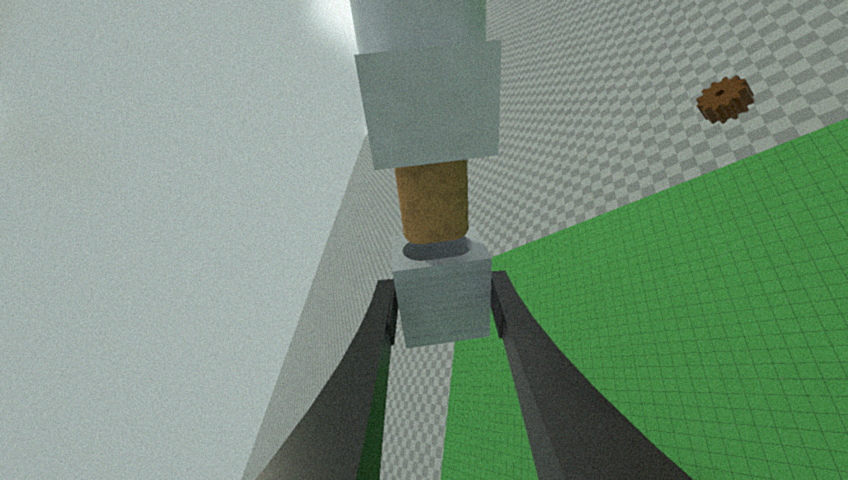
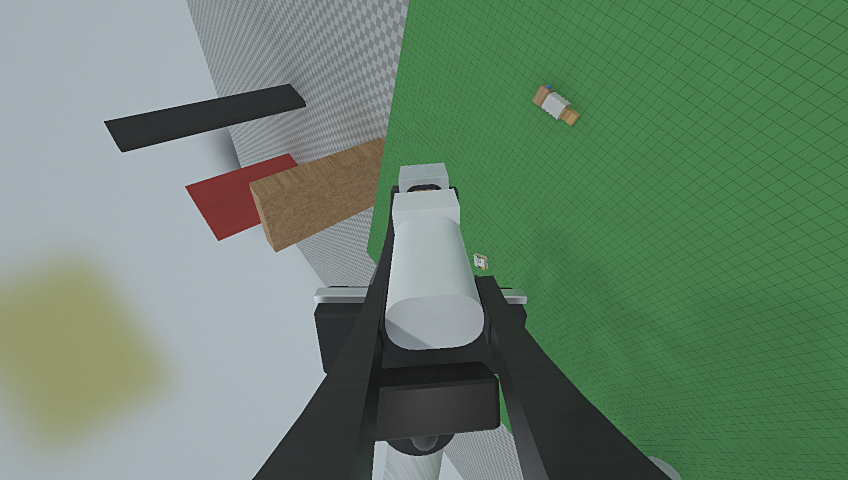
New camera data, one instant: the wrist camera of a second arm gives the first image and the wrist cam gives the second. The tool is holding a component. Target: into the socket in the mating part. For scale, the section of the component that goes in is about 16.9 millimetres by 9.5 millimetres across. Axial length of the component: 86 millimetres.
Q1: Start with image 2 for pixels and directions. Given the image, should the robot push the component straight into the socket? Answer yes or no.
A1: Yes. It's lined up and straight, so slide it straight in.
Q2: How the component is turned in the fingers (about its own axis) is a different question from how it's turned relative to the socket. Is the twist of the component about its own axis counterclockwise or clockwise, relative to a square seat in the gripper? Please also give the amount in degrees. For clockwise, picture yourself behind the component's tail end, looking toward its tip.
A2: 0°
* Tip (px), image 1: x=436, y=233
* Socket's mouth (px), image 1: x=437, y=246
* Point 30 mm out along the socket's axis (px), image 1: x=428, y=130
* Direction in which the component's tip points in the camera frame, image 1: [0.09, 0.86, 0.51]
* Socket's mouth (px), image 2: x=424, y=195
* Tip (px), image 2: x=424, y=198
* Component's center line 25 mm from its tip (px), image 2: x=426, y=220
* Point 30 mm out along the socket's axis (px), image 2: x=426, y=221
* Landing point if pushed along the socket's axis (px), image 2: x=424, y=195
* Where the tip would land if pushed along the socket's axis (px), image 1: x=437, y=246
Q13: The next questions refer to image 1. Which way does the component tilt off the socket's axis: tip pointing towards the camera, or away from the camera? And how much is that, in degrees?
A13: 0°
